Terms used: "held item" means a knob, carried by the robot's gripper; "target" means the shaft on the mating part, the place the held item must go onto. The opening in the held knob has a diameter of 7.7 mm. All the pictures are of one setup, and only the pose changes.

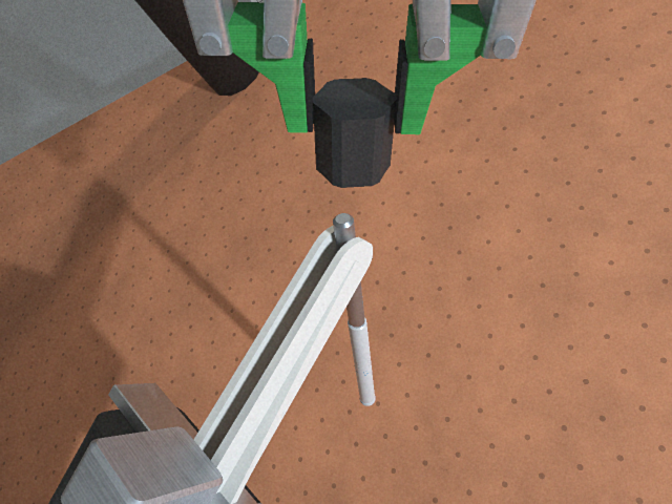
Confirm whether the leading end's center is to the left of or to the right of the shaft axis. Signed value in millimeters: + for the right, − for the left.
5.1

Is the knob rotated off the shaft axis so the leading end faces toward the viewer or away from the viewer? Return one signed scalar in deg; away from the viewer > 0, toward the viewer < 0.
-1
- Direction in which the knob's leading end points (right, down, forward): [0.01, 0.67, 0.74]

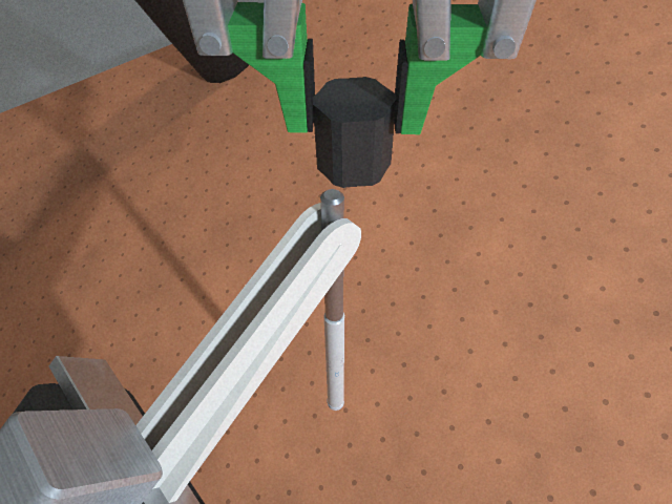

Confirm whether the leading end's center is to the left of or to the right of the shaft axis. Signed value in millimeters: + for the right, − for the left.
6.4

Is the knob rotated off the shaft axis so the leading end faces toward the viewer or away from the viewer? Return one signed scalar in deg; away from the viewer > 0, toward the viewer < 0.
2
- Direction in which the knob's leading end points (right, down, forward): [0.02, 0.64, 0.77]

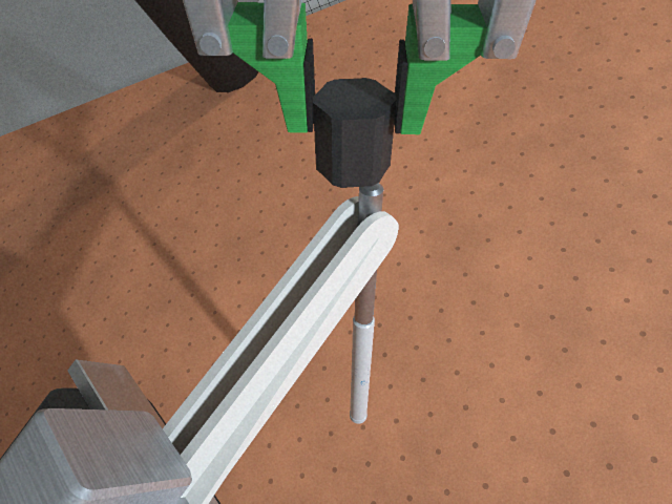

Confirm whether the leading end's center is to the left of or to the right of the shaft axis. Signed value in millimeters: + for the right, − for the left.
-5.7

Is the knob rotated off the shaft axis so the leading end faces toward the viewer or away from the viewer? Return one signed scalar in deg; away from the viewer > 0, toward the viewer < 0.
3
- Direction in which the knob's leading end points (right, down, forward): [0.01, 0.67, 0.74]

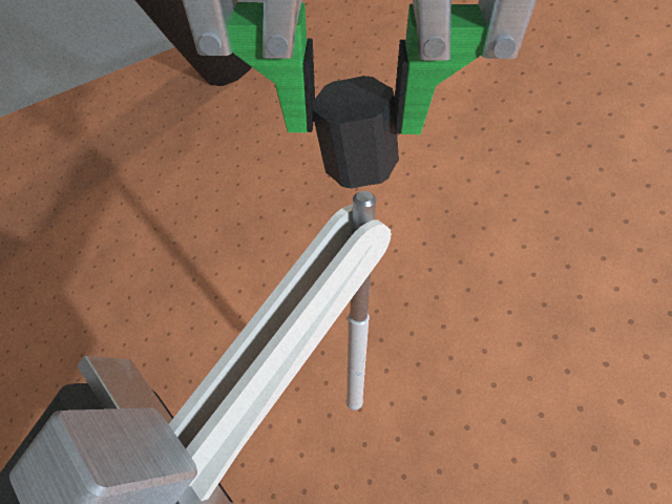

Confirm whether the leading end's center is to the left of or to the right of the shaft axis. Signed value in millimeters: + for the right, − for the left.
-1.3

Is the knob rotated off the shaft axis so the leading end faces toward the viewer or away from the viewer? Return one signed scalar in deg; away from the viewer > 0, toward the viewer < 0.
2
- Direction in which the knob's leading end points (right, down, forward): [0.15, 0.64, 0.75]

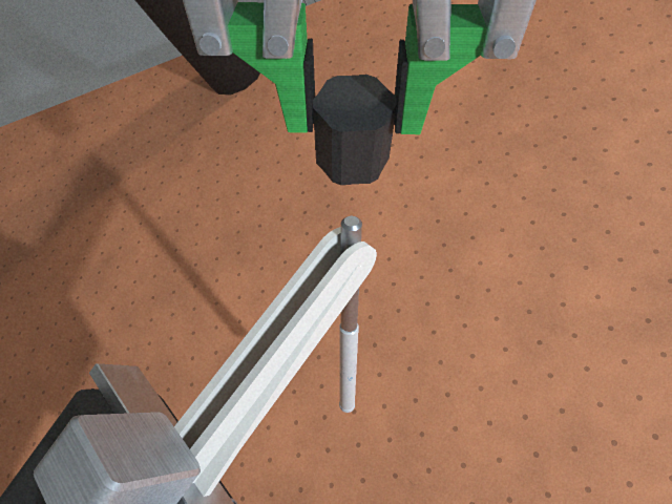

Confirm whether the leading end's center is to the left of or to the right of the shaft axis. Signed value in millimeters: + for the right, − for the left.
-0.2

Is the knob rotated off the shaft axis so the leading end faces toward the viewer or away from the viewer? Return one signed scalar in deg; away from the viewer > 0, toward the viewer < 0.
12
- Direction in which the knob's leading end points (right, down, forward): [0.00, 0.49, 0.87]

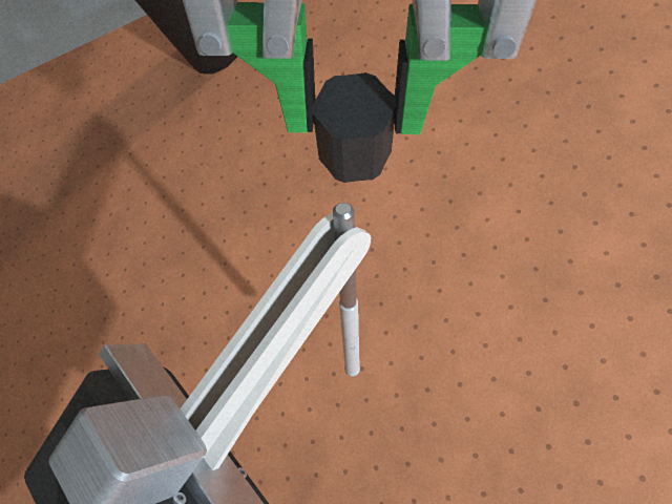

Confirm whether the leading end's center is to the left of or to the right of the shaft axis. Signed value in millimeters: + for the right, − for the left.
4.3

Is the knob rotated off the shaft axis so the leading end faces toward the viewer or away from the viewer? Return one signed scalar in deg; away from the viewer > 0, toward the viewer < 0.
13
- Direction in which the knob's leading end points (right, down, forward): [0.04, 0.37, 0.93]

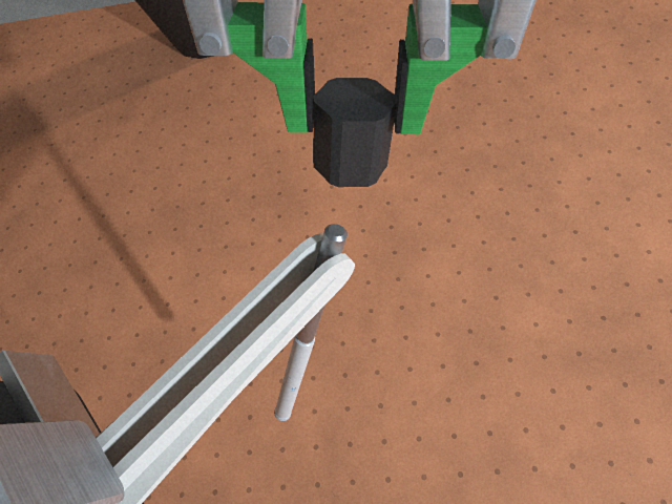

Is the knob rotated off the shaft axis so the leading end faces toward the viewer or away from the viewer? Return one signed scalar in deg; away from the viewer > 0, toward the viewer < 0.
2
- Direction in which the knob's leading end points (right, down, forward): [-0.04, 0.64, 0.76]

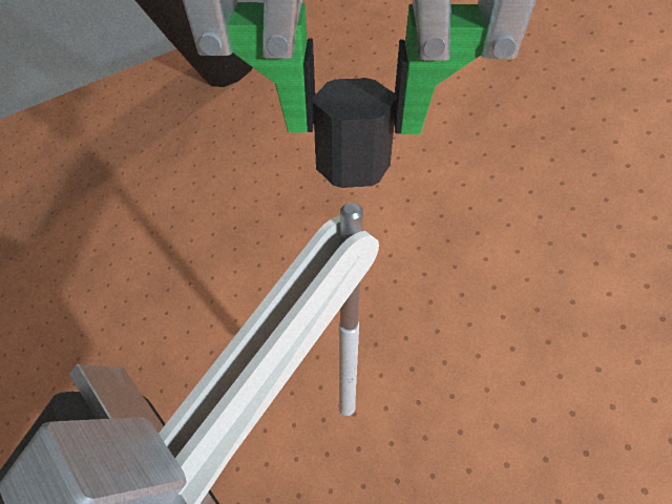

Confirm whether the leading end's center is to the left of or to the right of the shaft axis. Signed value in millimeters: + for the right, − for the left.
0.0

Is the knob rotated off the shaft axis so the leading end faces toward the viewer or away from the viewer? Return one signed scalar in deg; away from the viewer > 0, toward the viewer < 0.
0
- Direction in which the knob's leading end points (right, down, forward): [0.01, 0.67, 0.74]
